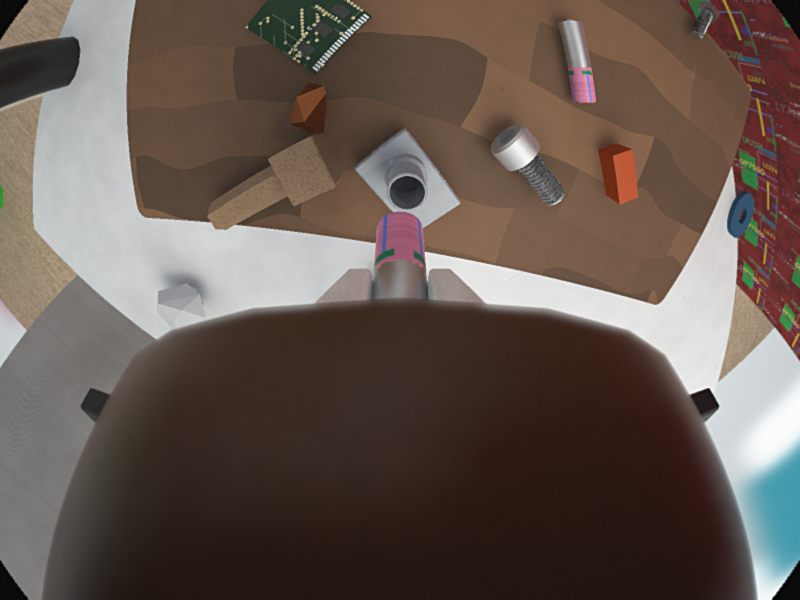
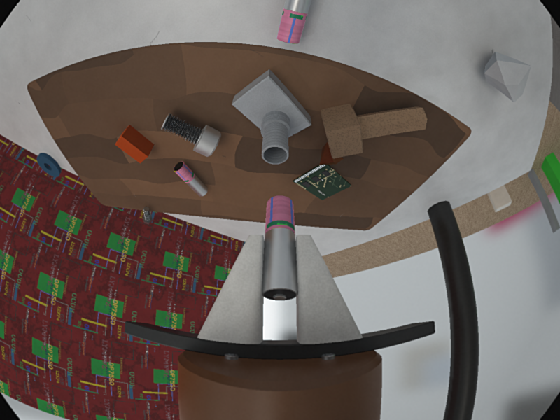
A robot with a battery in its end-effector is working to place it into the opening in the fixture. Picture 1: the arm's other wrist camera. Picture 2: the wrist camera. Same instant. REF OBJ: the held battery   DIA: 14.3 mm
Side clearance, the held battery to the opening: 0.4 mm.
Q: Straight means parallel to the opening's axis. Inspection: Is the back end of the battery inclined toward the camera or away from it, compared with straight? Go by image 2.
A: The back end is inclined 13° toward the camera.

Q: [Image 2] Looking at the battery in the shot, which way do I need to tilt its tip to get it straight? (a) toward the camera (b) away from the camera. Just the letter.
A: a

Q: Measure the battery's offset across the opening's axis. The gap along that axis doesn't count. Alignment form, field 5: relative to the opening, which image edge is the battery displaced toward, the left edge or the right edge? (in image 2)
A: Right edge

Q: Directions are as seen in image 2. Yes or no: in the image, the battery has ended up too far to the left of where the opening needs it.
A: No
